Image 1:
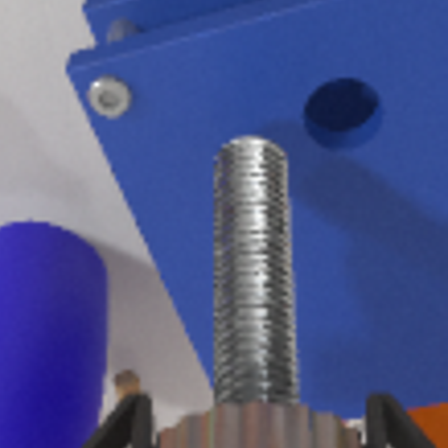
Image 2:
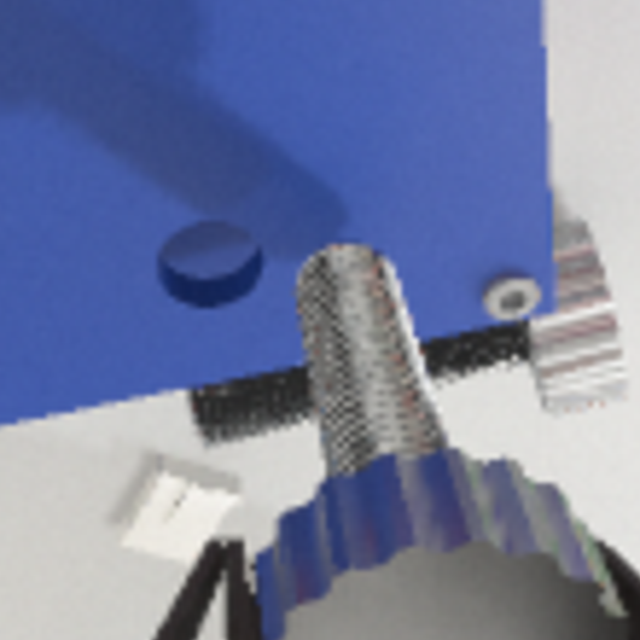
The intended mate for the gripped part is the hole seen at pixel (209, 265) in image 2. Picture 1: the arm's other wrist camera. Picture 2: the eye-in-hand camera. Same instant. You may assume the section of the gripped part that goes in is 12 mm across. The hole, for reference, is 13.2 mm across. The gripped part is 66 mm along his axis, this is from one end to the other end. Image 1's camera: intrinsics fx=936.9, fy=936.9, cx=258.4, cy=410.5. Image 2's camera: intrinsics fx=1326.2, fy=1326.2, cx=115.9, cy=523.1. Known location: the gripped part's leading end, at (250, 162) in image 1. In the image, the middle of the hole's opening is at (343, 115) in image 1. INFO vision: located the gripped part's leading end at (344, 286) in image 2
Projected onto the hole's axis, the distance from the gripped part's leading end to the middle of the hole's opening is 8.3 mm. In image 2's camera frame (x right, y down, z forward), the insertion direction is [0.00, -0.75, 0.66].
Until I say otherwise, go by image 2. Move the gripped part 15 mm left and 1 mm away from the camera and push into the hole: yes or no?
No. Tilt the gripped part's back end 11 deg away from the camera, pivoting on its tip. Then make that move, and slide it straight in.
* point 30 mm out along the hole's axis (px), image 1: (355, 227)
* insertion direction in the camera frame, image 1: [0.00, -0.74, 0.67]
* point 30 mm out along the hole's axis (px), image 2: (222, 438)
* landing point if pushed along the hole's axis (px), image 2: (336, 242)
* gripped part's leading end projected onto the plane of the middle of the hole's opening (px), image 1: (251, 134)
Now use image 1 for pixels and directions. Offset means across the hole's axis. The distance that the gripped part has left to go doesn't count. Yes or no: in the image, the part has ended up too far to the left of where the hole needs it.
Yes
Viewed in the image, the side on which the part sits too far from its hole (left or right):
Left
